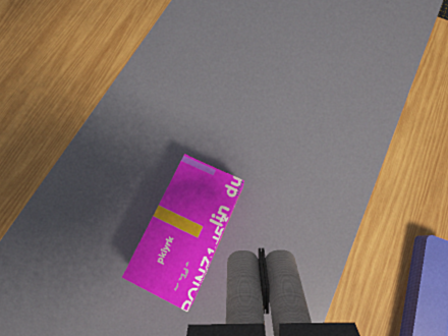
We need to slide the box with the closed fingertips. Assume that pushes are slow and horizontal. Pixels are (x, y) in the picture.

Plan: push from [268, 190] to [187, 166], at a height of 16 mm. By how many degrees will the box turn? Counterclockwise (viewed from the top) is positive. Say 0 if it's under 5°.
54
